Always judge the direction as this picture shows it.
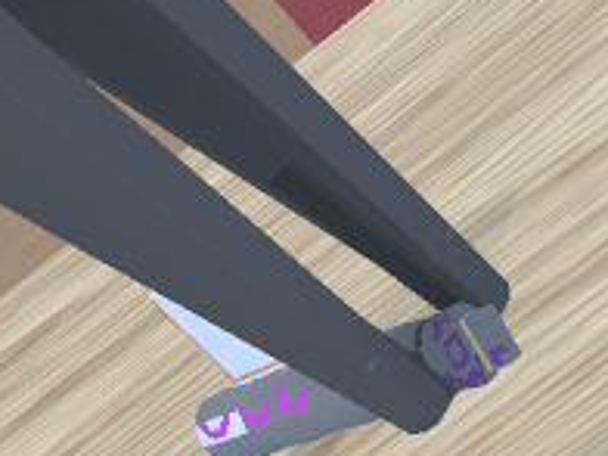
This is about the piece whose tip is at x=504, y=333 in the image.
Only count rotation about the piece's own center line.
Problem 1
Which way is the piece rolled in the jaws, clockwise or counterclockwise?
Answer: clockwise
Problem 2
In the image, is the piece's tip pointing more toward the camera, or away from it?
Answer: toward
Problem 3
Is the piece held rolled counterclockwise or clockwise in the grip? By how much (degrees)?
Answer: 17° clockwise
